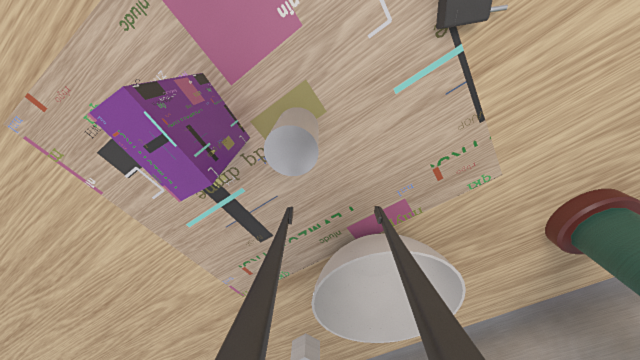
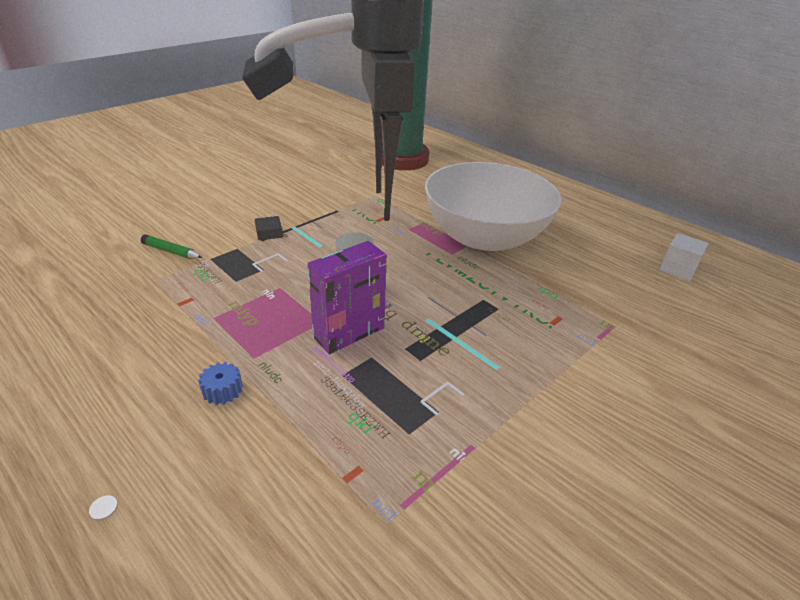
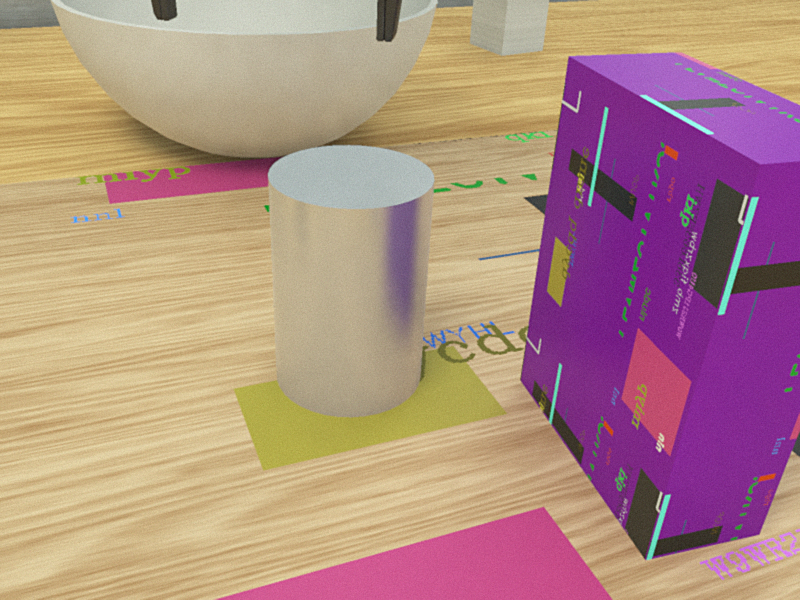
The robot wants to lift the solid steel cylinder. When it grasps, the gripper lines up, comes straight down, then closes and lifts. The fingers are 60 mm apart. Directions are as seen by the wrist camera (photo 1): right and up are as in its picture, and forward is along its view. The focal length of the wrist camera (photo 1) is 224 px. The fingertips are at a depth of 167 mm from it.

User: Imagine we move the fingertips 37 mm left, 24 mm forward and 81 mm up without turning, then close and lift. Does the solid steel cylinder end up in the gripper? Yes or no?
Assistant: No

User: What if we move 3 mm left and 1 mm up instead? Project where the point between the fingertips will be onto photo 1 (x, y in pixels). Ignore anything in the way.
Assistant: (329, 207)

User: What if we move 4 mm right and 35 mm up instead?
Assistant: (339, 162)

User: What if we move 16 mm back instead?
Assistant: (335, 212)

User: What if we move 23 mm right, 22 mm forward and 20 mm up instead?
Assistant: (359, 181)
